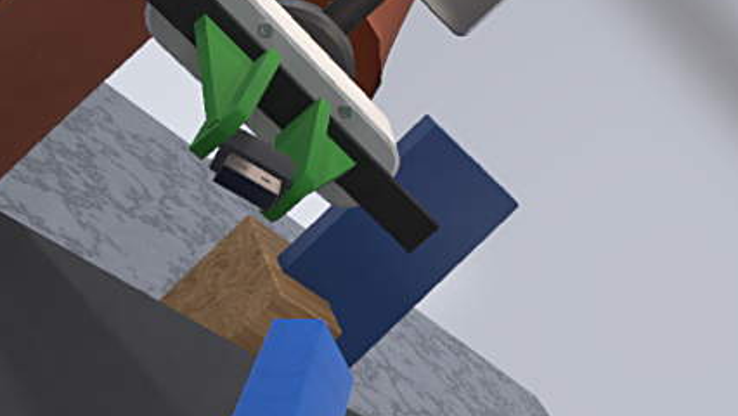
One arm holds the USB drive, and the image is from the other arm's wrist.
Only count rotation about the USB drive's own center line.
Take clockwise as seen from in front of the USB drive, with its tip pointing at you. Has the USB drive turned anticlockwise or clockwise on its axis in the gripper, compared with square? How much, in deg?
anticlockwise, 14 degrees
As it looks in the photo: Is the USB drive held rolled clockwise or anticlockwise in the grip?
anticlockwise
